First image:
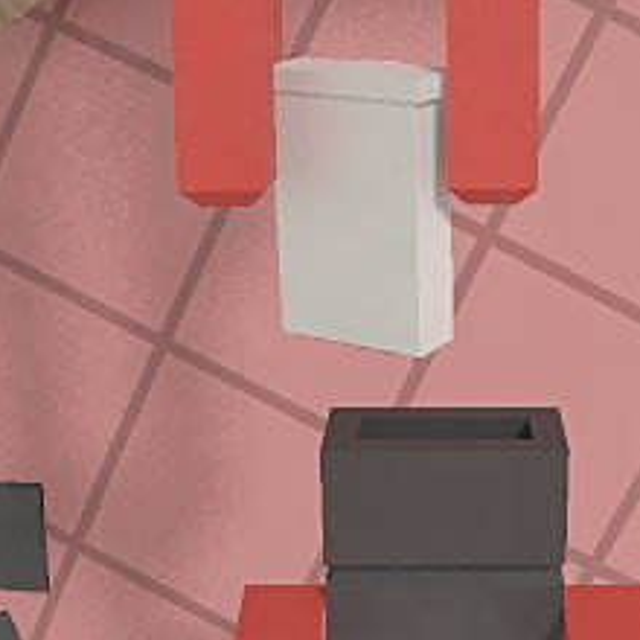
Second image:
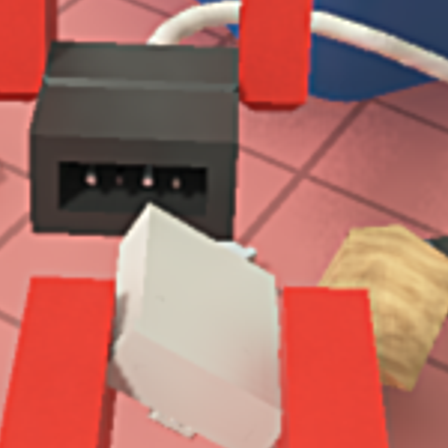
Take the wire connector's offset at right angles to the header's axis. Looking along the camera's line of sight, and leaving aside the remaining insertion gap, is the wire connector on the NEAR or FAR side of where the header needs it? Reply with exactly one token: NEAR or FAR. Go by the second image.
FAR
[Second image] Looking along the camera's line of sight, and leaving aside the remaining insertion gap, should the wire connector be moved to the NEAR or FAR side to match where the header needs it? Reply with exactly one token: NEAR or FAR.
NEAR
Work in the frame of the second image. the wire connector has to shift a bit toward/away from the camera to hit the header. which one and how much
toward, 2.9 mm
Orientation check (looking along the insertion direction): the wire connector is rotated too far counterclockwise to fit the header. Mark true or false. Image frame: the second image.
False
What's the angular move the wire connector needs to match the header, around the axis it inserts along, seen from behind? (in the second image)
31.6 degrees counterclockwise
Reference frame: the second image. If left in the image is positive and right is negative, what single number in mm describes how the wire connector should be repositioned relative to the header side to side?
+7.2 mm
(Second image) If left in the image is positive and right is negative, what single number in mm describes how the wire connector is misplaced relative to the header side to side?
-7.2 mm
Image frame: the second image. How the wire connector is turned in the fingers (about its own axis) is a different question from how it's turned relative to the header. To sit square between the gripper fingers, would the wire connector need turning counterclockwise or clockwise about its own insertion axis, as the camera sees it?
Counterclockwise
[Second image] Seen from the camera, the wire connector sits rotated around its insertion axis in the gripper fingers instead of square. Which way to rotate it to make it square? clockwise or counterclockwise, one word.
counterclockwise
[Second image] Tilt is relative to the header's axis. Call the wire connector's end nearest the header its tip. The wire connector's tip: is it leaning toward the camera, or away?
away
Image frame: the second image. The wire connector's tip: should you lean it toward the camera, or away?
toward
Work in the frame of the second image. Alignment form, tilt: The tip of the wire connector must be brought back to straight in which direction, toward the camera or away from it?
The tip must be brought back 5.4° toward the camera.
